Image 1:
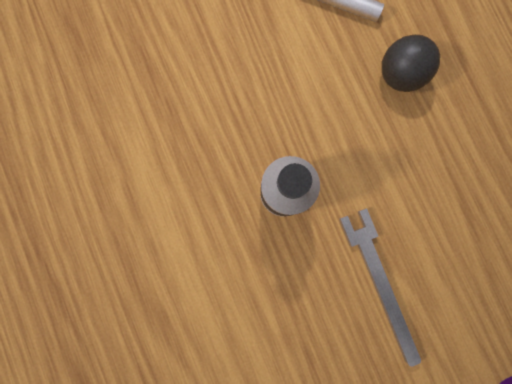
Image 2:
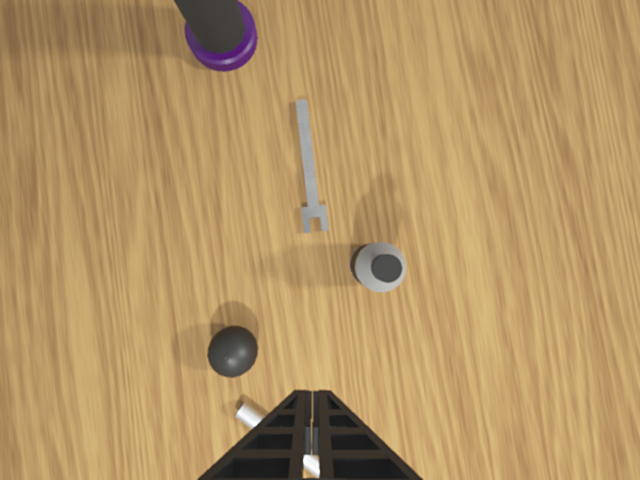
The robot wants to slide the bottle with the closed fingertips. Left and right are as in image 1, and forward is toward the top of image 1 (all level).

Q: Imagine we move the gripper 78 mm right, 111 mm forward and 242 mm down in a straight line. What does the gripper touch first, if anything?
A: Nothing
